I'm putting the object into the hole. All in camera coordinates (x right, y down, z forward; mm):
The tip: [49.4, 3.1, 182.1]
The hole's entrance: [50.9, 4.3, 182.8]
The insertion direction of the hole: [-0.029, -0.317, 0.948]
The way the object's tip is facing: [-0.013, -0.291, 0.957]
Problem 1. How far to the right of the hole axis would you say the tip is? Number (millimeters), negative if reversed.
-1.5
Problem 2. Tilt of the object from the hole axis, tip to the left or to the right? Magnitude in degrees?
1° right
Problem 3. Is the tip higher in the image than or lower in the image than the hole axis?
Higher
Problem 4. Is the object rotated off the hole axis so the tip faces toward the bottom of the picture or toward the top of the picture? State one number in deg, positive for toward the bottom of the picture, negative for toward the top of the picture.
+2
